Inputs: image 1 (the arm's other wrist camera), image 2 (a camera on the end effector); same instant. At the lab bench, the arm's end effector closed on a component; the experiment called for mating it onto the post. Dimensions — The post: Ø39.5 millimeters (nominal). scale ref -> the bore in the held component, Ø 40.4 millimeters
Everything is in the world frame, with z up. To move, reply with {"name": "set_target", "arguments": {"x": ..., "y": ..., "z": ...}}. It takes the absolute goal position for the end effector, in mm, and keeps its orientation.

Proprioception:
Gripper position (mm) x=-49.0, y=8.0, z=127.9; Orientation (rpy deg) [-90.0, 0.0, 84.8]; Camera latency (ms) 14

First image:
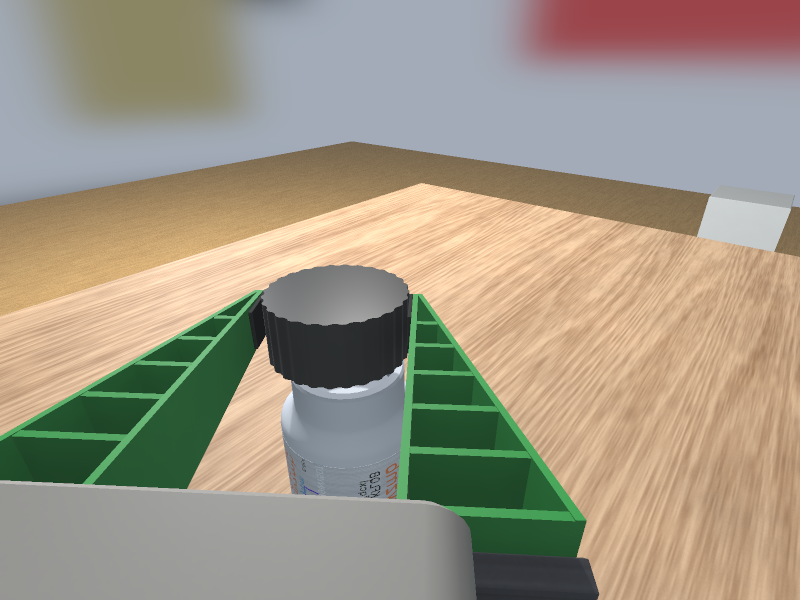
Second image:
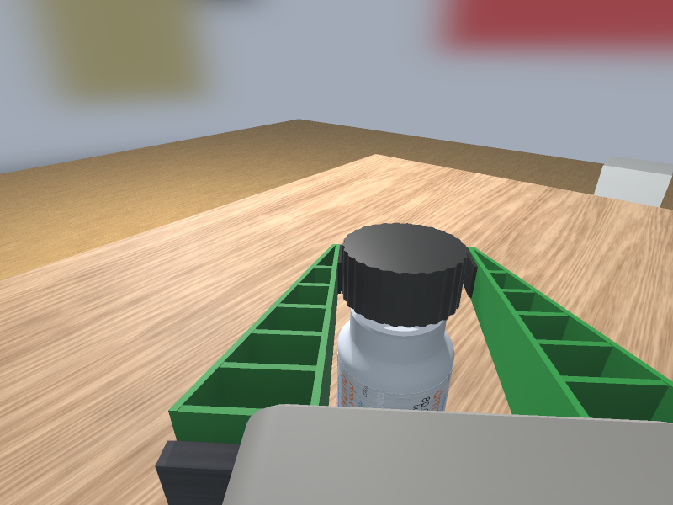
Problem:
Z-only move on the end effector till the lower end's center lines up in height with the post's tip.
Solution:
{"name": "set_target", "arguments": {"x": -49.0, "y": 8.0, "z": 116.6}}
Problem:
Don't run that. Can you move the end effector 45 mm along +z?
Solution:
{"name": "set_target", "arguments": {"x": -49.0, "y": 8.0, "z": 172.9}}
